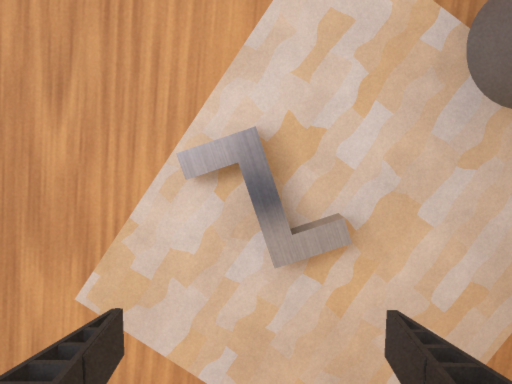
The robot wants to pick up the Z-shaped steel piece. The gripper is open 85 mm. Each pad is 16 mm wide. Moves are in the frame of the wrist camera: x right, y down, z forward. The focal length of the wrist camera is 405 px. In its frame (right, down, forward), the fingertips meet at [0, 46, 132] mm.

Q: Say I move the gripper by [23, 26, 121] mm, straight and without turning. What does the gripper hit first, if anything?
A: Nothing

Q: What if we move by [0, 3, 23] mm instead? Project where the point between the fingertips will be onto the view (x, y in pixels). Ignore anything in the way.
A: [254, 318]

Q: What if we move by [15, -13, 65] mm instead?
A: [285, 258]

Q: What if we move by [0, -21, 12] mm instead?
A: [254, 260]

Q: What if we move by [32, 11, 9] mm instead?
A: [347, 354]

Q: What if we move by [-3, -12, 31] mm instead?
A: [247, 276]

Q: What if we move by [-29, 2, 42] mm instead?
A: [186, 301]

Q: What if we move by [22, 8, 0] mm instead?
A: [322, 357]

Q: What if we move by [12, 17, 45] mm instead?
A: [282, 336]
